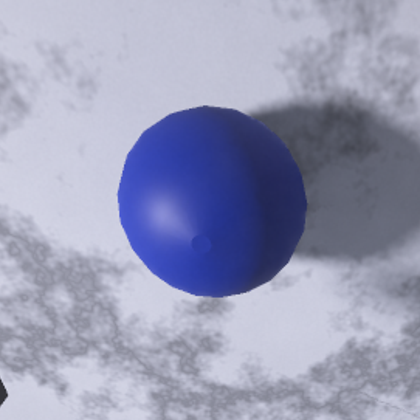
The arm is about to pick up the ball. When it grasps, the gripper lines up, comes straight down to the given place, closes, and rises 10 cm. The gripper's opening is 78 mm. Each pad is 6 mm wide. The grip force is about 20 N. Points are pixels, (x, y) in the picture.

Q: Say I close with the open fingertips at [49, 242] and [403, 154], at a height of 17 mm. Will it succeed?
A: Yes.
